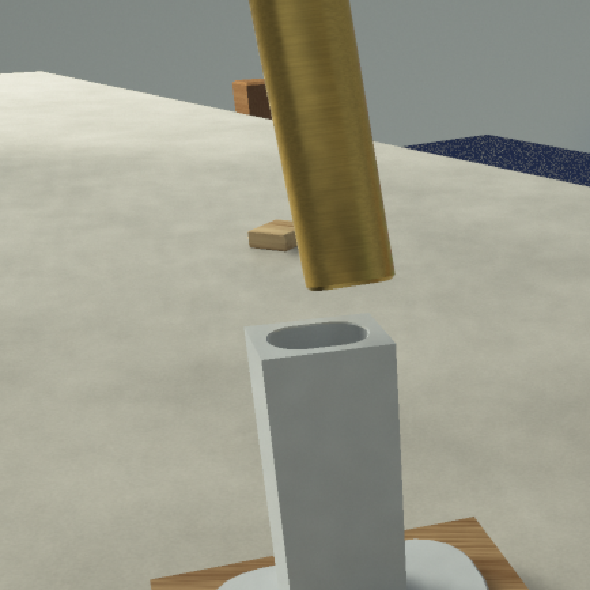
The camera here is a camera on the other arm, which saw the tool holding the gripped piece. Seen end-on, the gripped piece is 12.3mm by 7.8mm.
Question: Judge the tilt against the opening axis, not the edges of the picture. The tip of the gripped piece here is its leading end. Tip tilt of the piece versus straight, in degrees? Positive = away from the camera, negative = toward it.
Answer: -13°

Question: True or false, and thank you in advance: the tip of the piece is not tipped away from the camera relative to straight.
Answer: True

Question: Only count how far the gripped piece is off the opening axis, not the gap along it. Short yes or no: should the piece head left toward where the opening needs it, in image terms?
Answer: Yes

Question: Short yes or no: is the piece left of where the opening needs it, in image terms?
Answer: No

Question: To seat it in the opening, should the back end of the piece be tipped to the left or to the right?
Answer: right
